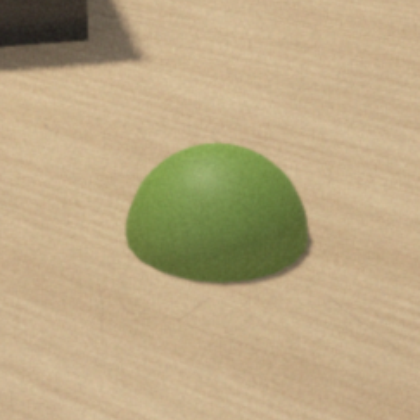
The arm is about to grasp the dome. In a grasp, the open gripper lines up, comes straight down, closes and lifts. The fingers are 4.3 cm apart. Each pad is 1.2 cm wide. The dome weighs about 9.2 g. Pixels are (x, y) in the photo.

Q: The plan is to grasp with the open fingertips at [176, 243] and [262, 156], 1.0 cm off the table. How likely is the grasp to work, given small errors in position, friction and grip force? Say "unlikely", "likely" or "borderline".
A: borderline
